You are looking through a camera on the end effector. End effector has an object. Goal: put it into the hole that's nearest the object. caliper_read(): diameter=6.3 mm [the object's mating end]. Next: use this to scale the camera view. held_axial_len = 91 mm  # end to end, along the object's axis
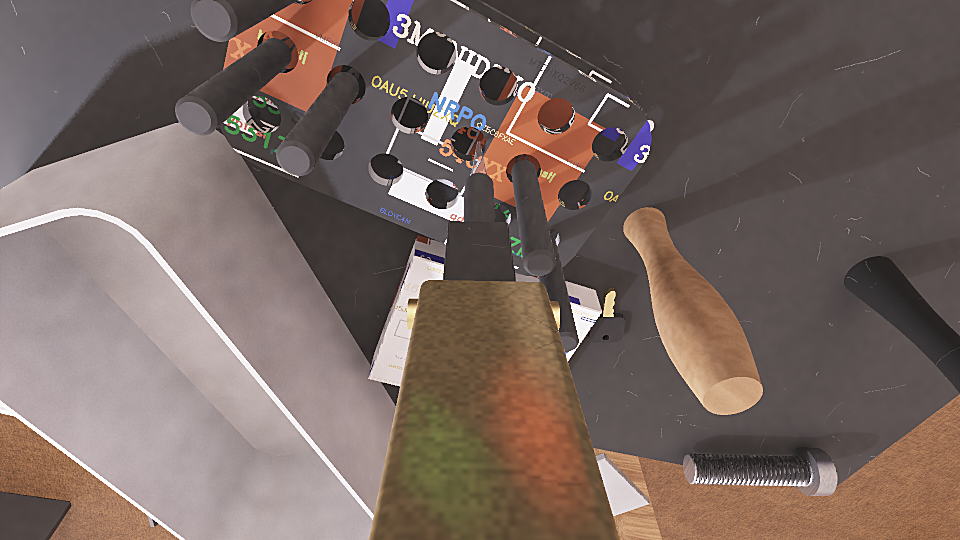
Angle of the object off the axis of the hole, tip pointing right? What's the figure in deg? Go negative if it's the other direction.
0

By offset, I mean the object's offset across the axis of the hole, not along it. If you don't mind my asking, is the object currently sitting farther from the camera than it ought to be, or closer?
closer

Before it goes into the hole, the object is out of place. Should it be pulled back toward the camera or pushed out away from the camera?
Pushed out
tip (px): (478,142)
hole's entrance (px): (468,144)
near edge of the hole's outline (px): (468,126)
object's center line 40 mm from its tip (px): (479,202)
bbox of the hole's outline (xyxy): [450, 126, 486, 160]
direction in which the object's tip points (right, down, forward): [0.00, -0.65, 0.76]
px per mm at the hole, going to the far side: 2.6
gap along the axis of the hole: 0.2 mm
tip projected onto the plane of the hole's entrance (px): (478,142)
